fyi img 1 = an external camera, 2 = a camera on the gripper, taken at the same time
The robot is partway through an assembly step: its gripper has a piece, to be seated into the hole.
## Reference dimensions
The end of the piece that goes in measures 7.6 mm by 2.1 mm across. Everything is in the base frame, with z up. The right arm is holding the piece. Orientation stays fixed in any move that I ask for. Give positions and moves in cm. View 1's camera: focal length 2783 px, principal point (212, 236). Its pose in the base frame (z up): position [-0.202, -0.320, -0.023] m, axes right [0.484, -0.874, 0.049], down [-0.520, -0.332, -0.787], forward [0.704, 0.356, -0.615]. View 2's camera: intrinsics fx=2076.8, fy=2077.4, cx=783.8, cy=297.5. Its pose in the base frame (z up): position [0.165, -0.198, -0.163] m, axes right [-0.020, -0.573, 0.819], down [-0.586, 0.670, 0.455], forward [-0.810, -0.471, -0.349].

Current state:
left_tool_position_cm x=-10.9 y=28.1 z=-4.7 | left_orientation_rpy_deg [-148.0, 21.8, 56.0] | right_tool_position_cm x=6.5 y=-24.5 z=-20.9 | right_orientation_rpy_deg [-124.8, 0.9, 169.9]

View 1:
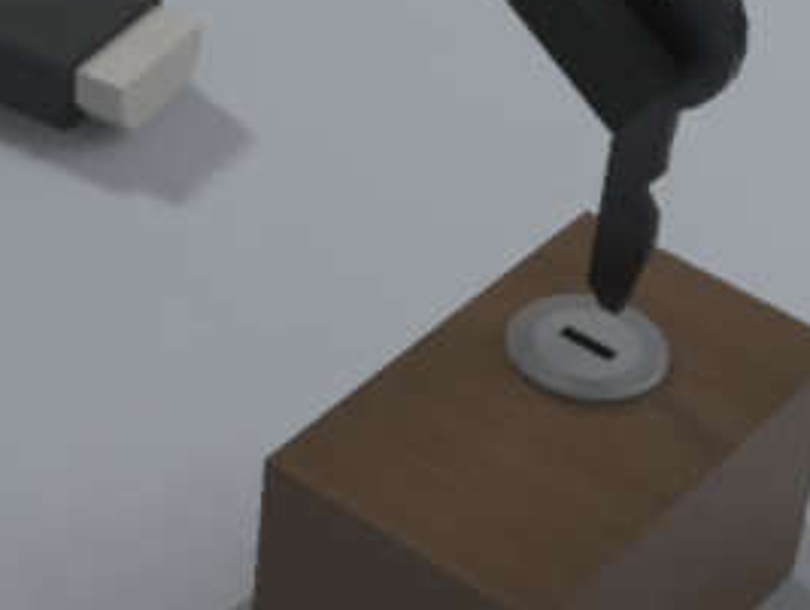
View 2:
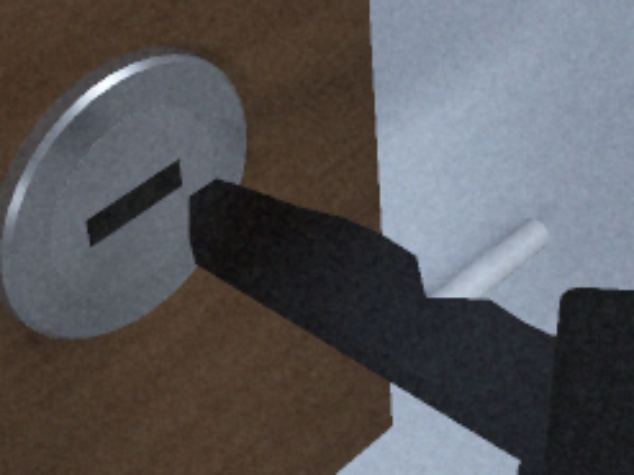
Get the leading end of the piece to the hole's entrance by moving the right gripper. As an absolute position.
x=6.3 y=-24.3 z=-21.4
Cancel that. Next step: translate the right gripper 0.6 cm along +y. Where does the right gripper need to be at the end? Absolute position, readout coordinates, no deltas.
x=6.5 y=-23.9 z=-20.9
